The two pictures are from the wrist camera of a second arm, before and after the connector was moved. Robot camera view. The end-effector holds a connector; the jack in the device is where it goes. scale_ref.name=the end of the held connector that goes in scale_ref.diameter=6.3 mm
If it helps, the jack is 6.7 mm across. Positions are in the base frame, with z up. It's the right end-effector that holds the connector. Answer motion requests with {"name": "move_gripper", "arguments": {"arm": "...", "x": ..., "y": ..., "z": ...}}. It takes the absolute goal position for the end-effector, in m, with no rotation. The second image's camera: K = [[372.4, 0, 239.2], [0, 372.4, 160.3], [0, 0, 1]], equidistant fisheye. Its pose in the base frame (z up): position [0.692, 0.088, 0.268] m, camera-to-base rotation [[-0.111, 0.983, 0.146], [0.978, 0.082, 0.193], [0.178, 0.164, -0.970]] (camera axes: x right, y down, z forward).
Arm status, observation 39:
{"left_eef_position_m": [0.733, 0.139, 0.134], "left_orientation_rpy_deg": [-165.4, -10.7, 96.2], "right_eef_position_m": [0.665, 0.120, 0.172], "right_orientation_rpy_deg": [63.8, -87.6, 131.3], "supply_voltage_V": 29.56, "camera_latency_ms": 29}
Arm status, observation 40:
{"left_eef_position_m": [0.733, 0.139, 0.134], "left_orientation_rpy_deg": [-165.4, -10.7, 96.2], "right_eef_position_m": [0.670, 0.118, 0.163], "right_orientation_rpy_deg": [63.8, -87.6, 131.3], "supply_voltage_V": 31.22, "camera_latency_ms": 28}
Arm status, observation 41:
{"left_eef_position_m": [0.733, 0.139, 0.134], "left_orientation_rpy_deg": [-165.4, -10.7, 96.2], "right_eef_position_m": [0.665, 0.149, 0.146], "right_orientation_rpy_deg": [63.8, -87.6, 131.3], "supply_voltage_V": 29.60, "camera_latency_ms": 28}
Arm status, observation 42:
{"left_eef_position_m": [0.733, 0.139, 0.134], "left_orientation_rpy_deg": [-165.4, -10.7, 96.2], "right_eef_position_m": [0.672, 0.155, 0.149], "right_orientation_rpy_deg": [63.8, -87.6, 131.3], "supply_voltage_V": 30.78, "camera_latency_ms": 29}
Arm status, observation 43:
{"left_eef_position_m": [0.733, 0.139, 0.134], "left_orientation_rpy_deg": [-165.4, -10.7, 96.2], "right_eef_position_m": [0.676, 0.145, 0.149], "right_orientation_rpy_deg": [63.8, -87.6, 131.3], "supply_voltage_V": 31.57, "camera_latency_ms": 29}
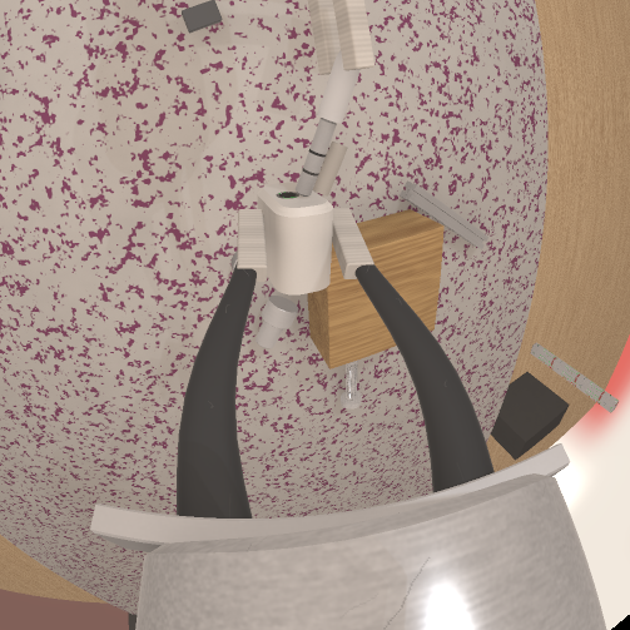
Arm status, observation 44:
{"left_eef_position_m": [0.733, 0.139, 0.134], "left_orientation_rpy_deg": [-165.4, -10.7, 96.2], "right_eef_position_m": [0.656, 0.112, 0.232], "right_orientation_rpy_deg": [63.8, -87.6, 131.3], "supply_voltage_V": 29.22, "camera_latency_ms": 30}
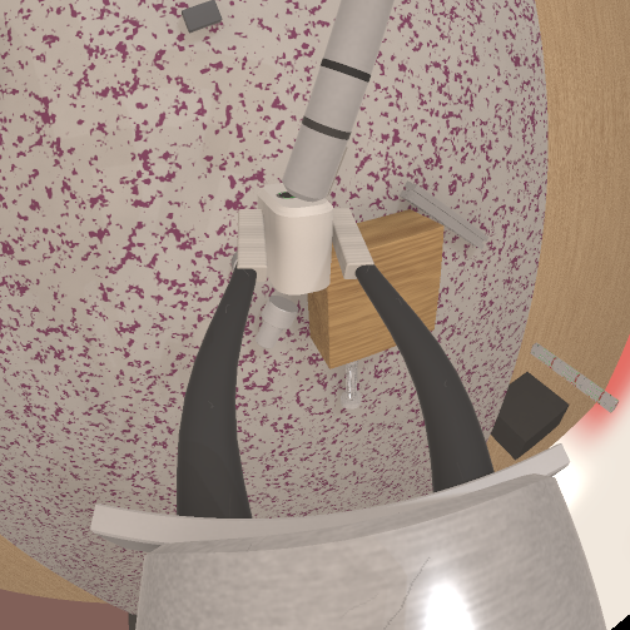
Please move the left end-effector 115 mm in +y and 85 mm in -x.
{"name": "move_gripper", "arguments": {"arm": "left", "x": 0.648, "y": 0.254, "z": 0.134}}
